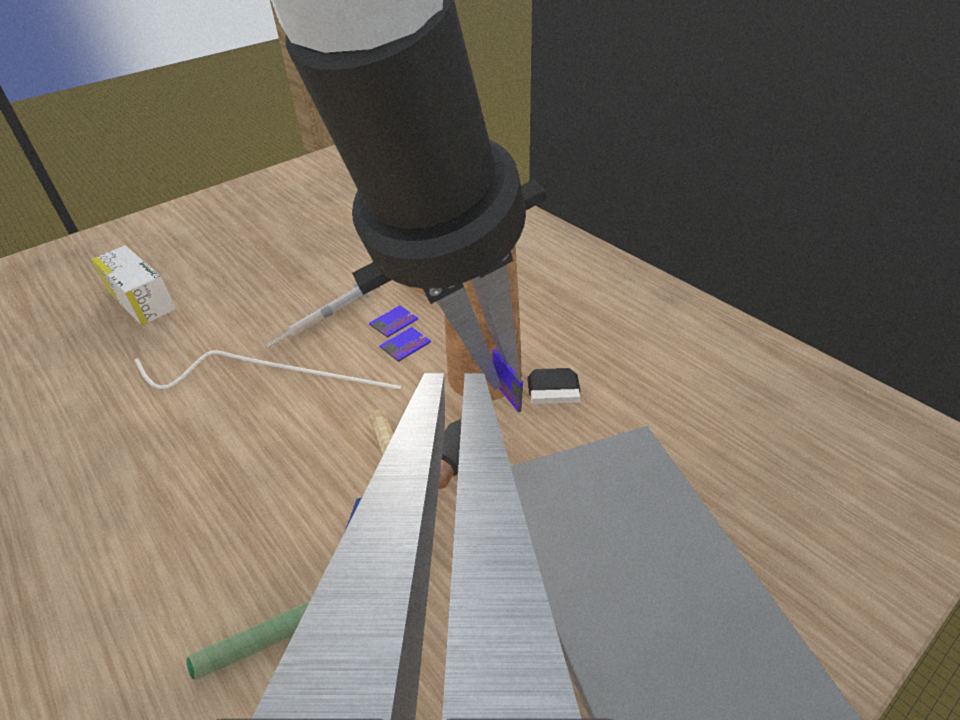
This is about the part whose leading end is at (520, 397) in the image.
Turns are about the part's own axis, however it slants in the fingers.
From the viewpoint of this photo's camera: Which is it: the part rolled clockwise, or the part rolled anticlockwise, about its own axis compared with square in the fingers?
clockwise
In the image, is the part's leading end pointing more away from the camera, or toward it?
toward
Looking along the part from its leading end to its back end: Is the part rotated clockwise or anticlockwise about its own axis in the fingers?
clockwise
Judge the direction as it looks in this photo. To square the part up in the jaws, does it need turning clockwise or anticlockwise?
anticlockwise
